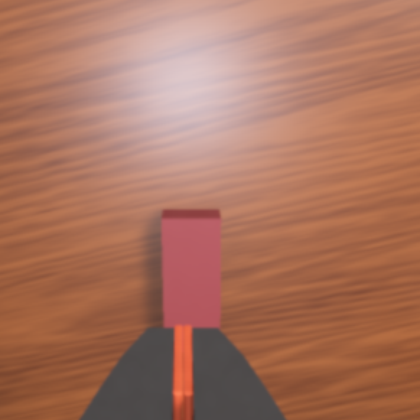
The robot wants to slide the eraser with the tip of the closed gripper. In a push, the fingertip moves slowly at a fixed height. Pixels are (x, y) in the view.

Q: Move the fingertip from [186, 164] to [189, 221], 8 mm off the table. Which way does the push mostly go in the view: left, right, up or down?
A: down

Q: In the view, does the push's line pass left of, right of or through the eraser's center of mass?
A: Through it

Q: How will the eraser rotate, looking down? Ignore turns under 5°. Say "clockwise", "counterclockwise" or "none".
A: none
